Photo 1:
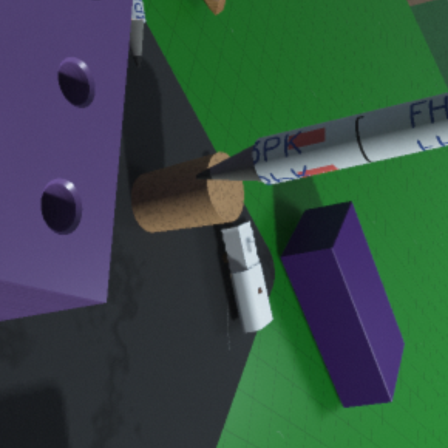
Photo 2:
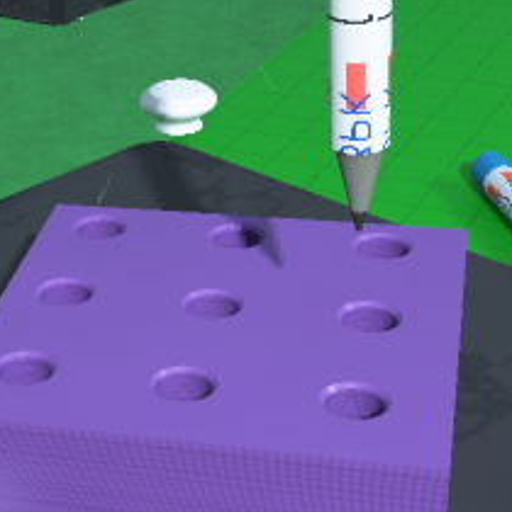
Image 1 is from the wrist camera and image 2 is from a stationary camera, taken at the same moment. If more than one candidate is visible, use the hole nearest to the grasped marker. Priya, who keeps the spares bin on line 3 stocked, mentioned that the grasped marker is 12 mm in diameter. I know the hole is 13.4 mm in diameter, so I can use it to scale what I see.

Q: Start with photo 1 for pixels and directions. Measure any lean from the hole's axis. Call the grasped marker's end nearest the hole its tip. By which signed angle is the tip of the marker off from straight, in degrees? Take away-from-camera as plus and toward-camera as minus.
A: +2°
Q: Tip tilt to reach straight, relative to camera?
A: 2° toward the camera.
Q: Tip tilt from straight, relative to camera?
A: 2° away from the camera.
